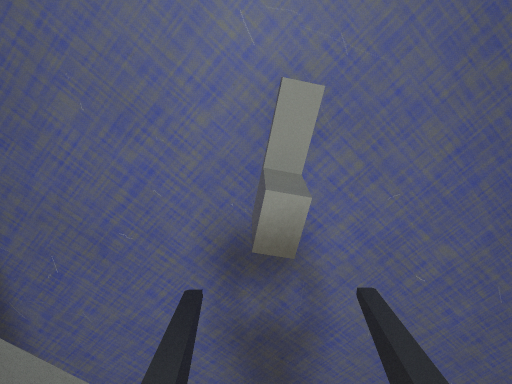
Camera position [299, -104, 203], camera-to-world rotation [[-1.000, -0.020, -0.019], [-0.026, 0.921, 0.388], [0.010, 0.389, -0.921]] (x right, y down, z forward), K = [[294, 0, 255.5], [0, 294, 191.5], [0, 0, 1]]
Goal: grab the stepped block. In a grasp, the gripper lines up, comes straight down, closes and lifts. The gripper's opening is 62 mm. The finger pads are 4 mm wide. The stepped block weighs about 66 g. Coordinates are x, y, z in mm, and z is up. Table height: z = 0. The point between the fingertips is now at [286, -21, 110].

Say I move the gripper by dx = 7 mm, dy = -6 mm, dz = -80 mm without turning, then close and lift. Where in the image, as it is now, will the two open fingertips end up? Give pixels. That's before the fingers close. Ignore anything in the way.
[210, 197] and [306, 196]

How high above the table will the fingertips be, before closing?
30 mm

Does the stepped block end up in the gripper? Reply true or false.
true

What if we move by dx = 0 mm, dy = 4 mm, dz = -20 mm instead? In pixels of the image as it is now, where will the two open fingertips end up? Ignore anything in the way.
[209, 269] and [341, 268]

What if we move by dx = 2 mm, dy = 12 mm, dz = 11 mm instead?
[194, 337] and [355, 335]

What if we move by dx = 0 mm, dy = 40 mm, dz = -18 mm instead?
[212, 330] and [333, 329]

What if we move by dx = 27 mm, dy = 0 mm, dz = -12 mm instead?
[145, 272] and [286, 270]
